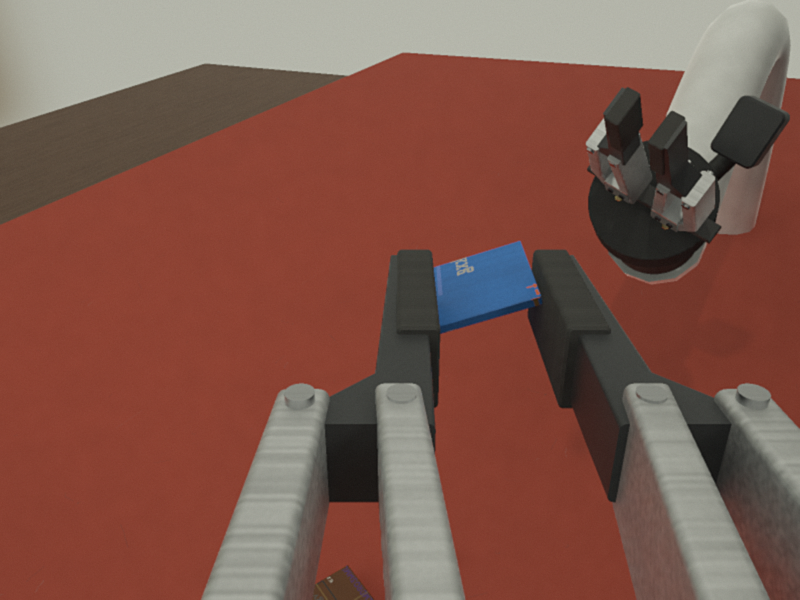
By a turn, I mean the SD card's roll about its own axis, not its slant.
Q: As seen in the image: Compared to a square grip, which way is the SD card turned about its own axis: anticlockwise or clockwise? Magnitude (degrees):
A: anticlockwise, 19.1 degrees
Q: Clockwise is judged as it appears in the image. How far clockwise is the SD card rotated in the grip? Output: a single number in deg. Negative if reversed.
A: -19.1
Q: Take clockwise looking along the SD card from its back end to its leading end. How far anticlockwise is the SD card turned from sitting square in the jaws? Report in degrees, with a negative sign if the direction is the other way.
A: 19.1
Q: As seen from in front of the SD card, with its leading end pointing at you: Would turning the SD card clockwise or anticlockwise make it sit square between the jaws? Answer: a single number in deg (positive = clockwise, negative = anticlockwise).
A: -19.1
